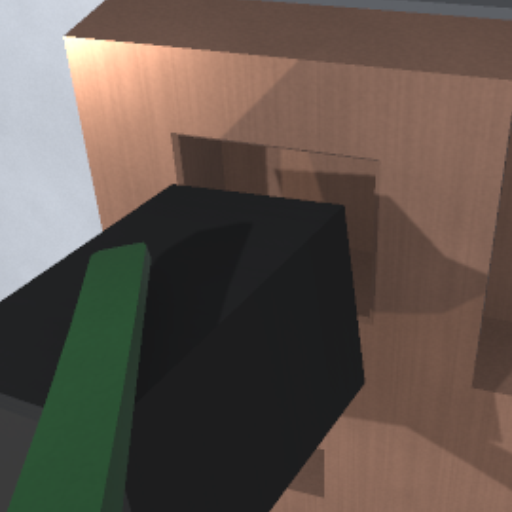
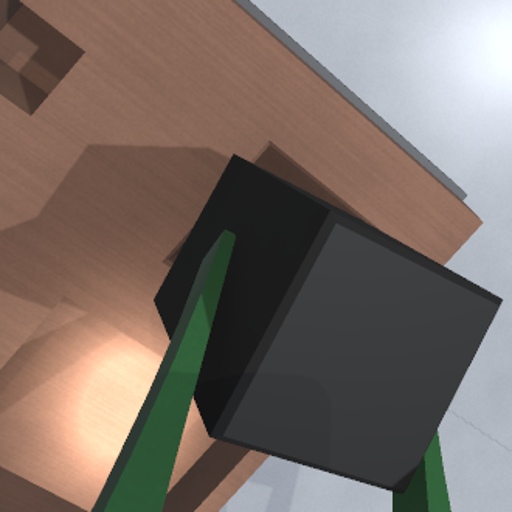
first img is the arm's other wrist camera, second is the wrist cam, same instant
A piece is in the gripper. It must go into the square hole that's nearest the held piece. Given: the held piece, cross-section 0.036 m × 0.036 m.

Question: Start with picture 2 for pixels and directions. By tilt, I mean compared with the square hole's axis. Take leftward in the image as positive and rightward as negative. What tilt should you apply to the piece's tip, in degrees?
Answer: -14°
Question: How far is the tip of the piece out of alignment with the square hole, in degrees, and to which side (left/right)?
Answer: 14 degrees, left
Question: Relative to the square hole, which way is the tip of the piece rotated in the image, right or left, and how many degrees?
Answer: Left, 14 degrees
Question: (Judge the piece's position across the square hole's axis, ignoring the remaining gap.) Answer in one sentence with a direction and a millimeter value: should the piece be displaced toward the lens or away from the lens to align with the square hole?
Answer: It should be displaced 2.2 mm away from the lens.
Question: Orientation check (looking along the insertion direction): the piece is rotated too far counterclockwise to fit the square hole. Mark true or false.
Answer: True
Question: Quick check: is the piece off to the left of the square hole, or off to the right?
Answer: It's off to the left.
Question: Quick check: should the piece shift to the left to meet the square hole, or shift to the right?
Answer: It should shift to the right.
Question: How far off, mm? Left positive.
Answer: 3.9 mm
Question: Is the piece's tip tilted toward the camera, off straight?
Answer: No.
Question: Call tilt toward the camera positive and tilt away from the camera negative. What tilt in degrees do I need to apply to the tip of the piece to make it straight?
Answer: +4°
